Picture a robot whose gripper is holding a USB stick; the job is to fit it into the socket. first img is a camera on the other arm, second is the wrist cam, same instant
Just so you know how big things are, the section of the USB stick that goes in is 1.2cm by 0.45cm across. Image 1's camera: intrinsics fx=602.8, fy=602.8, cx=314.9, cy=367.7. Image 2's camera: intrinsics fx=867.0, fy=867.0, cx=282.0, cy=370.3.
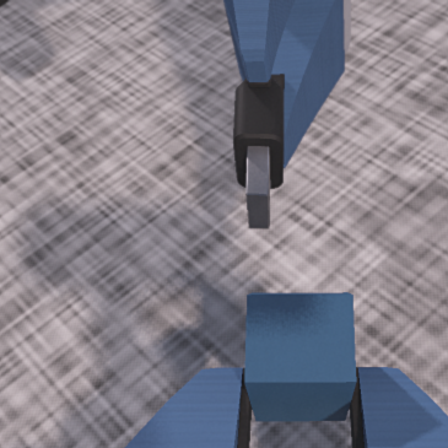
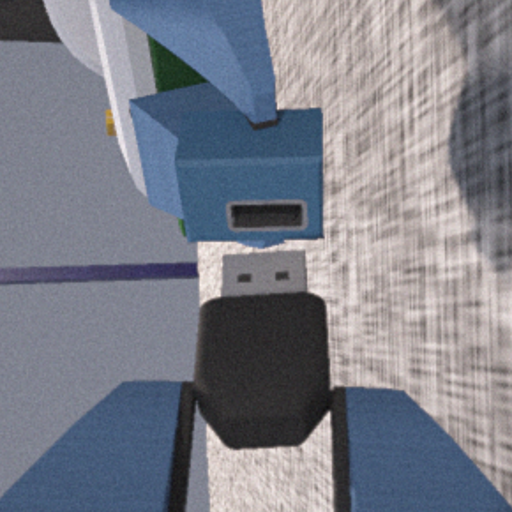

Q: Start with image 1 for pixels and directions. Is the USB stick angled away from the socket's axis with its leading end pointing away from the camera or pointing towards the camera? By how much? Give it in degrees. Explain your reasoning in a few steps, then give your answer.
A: Leading end at (258, 212)
30 mm back along its center line: (261, 99)
If it were straight, that would be at (260, 96)
The difference has a component of 2.9 px away from the camera
At about 3.4 px/mm, that's 2.9 / 3.4 = 0.9 mm
Its rear end leans asin(0.9 / 30) = 2° that way, so its leading end points towards the camera
Answer: towards, 2 degrees

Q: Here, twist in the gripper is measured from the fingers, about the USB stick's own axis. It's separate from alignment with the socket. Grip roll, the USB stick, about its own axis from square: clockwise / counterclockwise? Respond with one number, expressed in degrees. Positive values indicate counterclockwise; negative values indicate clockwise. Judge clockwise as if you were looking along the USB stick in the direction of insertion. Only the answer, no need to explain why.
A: 7

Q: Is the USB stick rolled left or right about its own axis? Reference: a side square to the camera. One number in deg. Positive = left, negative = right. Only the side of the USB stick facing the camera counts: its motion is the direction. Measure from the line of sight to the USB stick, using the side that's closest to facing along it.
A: 3

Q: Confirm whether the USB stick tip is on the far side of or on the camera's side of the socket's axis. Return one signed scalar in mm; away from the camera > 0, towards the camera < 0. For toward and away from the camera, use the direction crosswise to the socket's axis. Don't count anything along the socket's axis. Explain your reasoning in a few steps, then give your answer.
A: Image 1: leading end at (258, 212), socket at (313, 325)
Image 2: leading end at (265, 262), socket at (267, 215)
Let g be the gap along the axis, d the offset away from image 1's camera, and s the offset to the right in image 1
s ≈ -11.0 mm
In image 1 it looks 23.2 mm out along the axis: 0.92 g - 0.39 d - 0.02 s = 23.2
In image 2 it looks 0.1 mm across the axis (right is positive): 0.99 d + 0.13 s = 0.1
Solving: g = 25.6 mm, d = 1.5 mm
Answer: 1.5
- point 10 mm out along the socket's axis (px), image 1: (313, 278)
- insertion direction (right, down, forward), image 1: [0.01, 0.94, -0.33]
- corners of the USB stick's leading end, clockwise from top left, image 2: (222, 253), (305, 248), (307, 271), (226, 277)
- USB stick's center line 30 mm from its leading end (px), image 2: (263, 422)
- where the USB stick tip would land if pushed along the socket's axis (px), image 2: (270, 161)
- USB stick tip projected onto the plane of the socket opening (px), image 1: (255, 328)
